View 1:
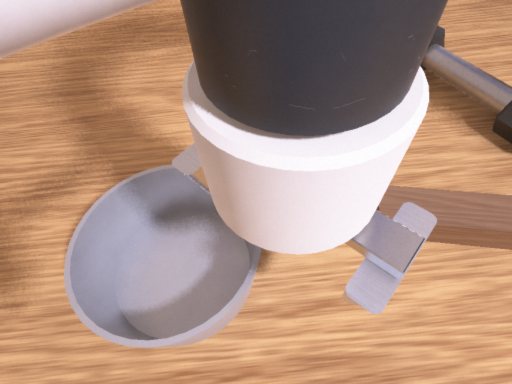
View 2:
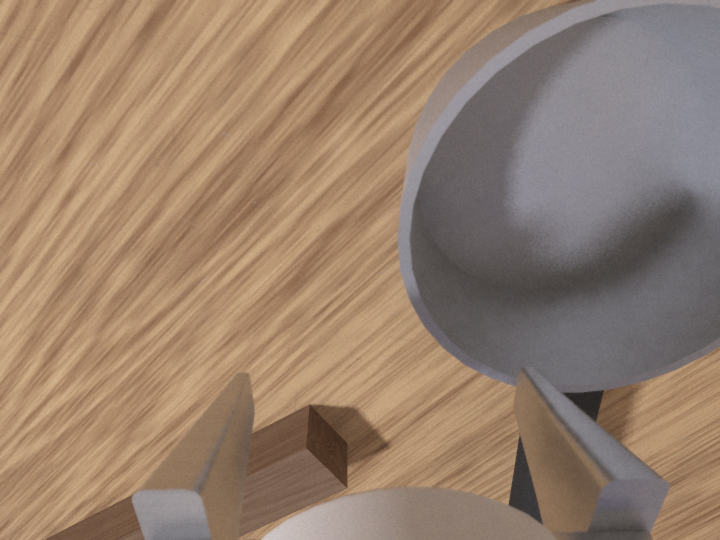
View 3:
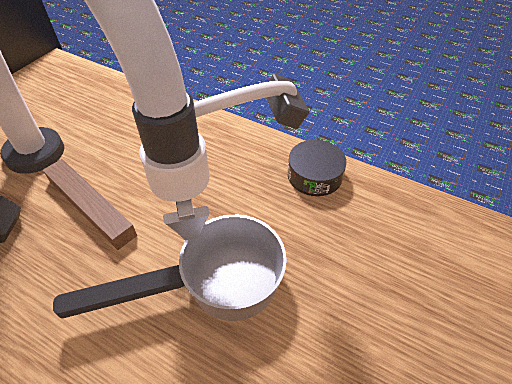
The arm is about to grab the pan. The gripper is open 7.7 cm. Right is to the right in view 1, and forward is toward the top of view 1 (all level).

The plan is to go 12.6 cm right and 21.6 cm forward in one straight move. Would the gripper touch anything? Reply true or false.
false
